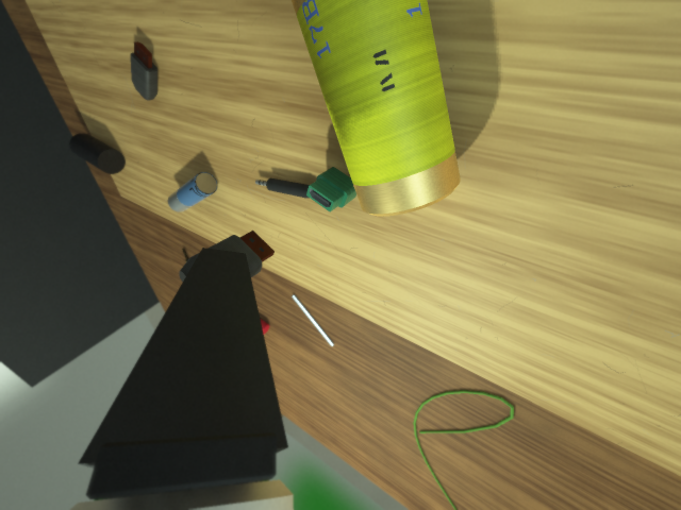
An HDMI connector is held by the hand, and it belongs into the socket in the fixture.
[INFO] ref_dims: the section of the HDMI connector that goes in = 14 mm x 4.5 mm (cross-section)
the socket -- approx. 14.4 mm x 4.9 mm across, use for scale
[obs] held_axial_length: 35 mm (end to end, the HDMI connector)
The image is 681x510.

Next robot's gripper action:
Tilt the HDMI connector's tail end 4° toward the bottom of the picture, pivoting on its leading end. Twist it 6° anticlockwise, as seen from its tail end. Move the HDMI connector 2 mm toward the top of the picture. Then slide it straight in.
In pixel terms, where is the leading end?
[263, 243]
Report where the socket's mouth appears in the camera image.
[319, 198]
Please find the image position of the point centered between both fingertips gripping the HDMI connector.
[222, 265]
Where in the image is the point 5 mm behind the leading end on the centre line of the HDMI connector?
[254, 248]
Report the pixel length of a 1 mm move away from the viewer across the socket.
1.3
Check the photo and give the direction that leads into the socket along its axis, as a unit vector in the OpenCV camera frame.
[0.55, -0.52, 0.65]
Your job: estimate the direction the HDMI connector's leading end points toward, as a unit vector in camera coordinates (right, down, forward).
[0.59, -0.47, 0.65]
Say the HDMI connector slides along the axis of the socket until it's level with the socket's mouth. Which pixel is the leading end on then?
[322, 202]
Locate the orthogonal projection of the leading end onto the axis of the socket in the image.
[260, 239]
